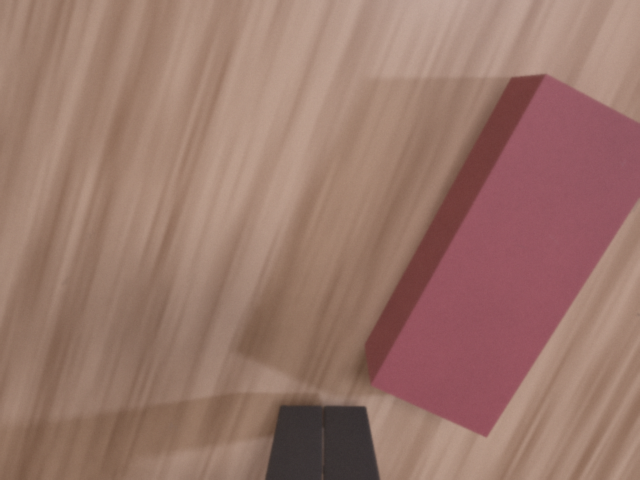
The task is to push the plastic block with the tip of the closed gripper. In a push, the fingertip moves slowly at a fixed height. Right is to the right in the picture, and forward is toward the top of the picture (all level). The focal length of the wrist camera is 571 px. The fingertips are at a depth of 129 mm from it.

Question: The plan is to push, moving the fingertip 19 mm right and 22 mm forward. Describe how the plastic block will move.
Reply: It slides along with almost no turn.
